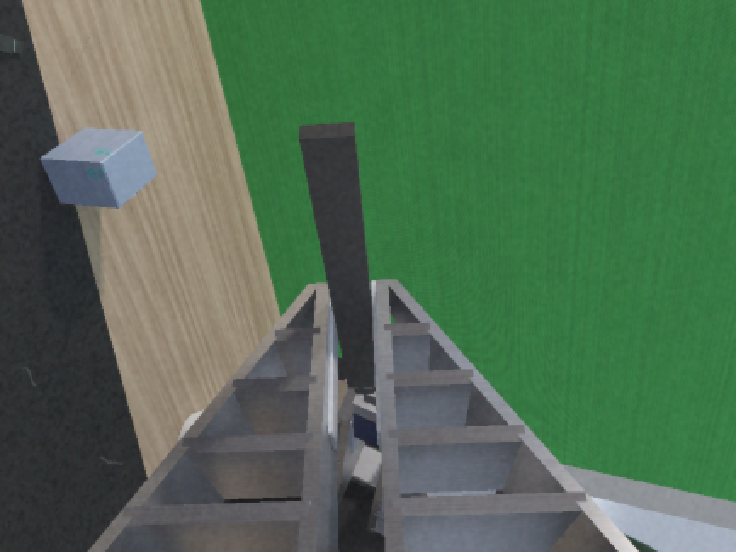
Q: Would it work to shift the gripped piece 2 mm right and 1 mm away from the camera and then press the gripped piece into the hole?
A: Not yet. Swing the gripped piece's rear end 4 degrees right, pivoting on its leading end. Turn it 25 degrees clockwise, as seen from its rear end. Then make that move, and slide it straight in.
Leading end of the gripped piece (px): (365,392)
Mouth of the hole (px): (373,400)
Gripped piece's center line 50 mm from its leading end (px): (345,256)
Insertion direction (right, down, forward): [0.01, 0.61, 0.79]
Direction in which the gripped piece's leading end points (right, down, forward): [0.07, 0.63, 0.77]
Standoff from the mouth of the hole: 7 mm
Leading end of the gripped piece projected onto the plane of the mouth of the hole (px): (365,403)
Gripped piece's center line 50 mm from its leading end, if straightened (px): (366,265)
